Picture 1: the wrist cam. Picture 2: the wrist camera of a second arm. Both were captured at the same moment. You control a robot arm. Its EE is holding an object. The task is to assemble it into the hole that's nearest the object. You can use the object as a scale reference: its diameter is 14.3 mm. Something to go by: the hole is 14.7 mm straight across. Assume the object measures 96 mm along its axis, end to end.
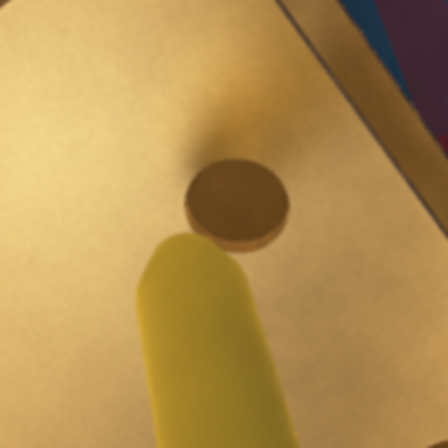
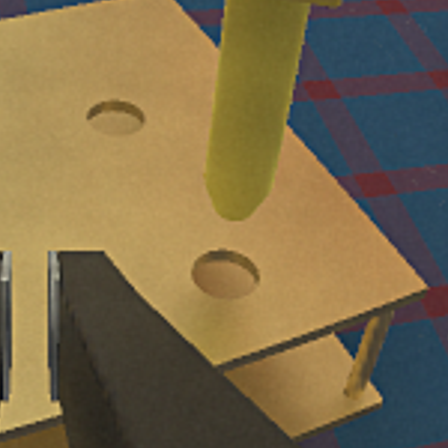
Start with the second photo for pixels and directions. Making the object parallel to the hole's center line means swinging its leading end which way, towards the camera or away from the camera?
Towards
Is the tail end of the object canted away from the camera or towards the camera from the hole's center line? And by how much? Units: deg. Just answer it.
Towards, 11°
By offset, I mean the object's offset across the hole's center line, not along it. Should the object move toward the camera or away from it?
toward
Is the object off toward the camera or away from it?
away
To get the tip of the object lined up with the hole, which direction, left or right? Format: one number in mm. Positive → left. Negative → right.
-0.9
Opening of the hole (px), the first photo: (237, 207)
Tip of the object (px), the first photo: (185, 264)
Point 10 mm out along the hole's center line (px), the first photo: (233, 240)
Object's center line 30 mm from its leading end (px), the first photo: (215, 393)
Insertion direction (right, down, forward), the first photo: [0.00, -0.53, 0.85]
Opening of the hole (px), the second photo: (225, 274)
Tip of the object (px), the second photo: (234, 203)
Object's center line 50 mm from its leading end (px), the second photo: (263, 28)
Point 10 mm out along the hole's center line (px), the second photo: (231, 240)
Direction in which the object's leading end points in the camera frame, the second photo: [0.05, 0.70, 0.71]
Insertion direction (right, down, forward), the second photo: [0.00, 0.82, 0.57]
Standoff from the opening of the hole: 15.0 mm
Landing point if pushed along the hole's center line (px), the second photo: (225, 254)
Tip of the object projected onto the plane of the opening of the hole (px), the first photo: (194, 212)
